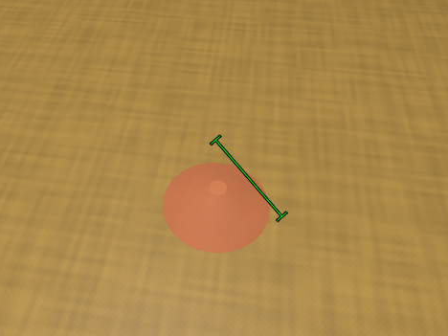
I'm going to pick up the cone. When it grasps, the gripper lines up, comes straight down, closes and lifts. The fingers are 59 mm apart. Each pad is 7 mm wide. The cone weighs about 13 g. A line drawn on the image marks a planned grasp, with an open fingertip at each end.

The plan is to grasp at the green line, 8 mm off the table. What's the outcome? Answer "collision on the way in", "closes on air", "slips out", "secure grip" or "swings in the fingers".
closes on air
